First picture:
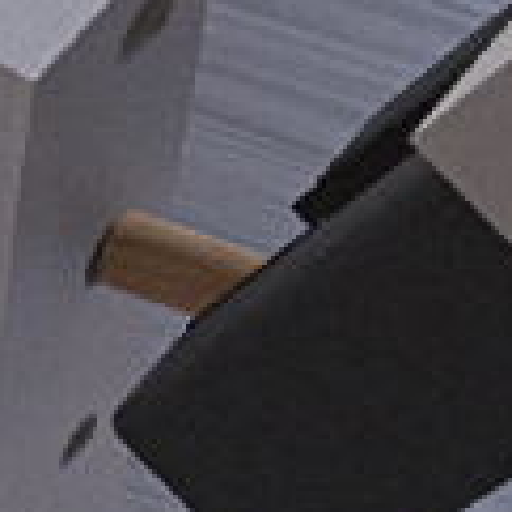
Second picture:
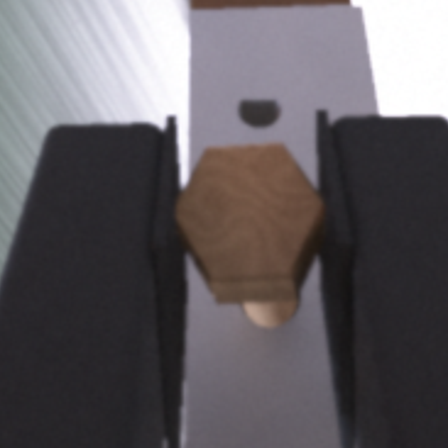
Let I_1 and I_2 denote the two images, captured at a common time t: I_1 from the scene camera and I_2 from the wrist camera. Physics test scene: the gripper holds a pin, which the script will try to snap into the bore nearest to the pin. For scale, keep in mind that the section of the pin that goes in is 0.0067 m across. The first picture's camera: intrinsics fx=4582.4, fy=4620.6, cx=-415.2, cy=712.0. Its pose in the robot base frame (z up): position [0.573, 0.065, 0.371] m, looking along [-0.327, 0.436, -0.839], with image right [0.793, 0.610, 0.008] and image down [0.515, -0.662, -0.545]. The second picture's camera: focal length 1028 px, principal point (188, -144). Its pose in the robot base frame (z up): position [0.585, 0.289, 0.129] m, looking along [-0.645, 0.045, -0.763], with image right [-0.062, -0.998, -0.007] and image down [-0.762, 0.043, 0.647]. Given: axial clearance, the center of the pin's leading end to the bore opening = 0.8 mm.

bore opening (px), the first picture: (109, 248)
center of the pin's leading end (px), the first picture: (119, 247)
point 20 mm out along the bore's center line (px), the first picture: (309, 365)
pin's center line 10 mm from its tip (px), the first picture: (223, 285)
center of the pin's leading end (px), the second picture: (269, 297)
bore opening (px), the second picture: (269, 295)
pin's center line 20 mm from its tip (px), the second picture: (256, 244)
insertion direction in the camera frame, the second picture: [0.06, 0.76, 0.64]
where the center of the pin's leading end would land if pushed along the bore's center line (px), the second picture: (269, 301)
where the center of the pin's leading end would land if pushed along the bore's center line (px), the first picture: (110, 243)

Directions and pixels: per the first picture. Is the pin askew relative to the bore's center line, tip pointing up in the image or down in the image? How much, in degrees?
down, 10°

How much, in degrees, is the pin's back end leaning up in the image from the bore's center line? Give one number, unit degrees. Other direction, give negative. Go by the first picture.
10

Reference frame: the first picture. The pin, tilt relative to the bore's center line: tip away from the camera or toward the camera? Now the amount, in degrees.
away, 6°

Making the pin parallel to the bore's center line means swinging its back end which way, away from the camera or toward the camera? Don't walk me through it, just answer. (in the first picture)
away

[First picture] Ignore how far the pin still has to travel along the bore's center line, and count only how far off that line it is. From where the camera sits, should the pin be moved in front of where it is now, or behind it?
behind
